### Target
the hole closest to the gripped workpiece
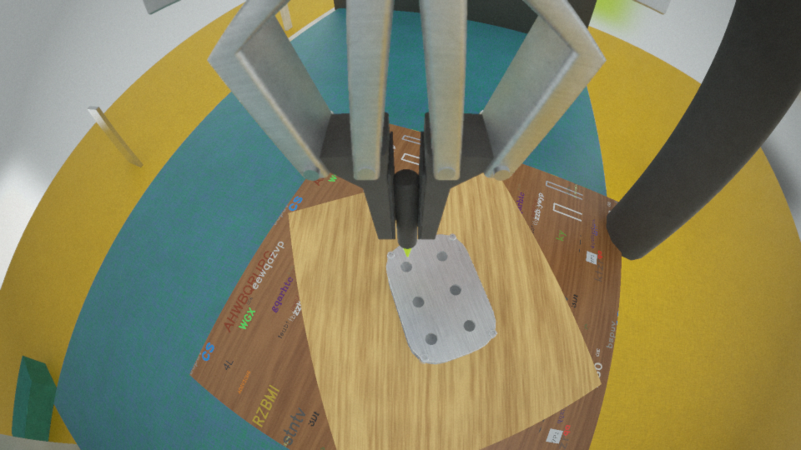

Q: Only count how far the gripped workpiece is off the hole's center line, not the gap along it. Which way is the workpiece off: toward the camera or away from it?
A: Toward the camera, 2.8 mm.
